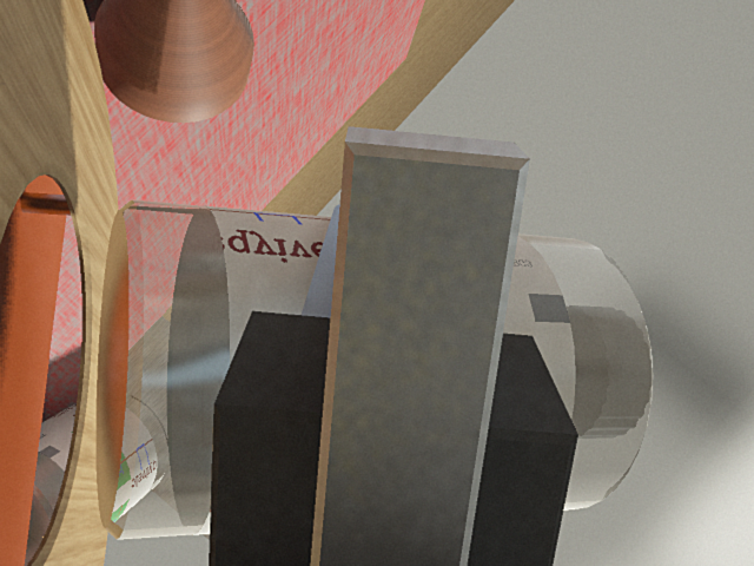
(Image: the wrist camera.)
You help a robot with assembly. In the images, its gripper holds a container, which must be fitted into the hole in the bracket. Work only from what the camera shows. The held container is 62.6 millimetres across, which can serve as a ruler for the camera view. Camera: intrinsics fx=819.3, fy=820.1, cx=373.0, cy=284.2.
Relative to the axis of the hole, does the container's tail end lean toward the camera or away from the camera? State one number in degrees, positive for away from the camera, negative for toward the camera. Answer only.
15.2
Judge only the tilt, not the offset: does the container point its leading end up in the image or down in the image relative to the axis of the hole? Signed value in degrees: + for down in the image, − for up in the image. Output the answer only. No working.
1.6
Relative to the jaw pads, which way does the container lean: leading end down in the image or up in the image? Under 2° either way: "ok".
up
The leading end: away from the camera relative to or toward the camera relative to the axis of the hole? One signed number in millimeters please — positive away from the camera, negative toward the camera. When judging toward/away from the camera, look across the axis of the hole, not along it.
2.6
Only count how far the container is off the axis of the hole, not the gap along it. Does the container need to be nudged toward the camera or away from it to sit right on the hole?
Toward it
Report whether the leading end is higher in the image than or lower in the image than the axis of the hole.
higher
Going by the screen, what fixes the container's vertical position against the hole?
Bring it lower
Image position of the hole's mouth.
(47, 370)
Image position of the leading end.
(109, 365)
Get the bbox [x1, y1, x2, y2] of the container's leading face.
[95, 210, 129, 527]
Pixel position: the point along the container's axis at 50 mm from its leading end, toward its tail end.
(357, 368)
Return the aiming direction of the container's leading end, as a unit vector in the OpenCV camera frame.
[-0.92, -0.05, -0.39]
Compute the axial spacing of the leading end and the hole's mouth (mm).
10.5 mm
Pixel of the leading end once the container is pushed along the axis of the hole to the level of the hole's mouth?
(51, 363)
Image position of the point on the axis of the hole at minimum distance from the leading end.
(106, 372)
